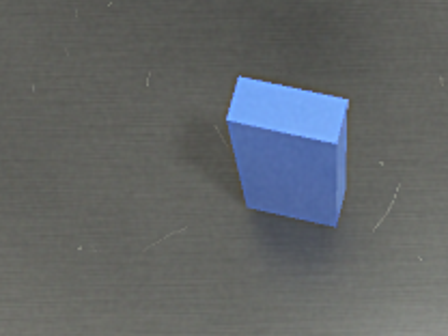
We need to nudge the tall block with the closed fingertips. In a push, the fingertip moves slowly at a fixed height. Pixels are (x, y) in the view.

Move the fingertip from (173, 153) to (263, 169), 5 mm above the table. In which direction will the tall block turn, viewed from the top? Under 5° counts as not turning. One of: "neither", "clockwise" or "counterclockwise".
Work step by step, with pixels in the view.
In the view, it goes mostly right.
The center of mass is at (292, 158). Projected to the push's height, it's at (295, 194).
The push's line passes above the center of mass.
Pushing right, above the center of mass, turns it clockwise.
Answer: clockwise
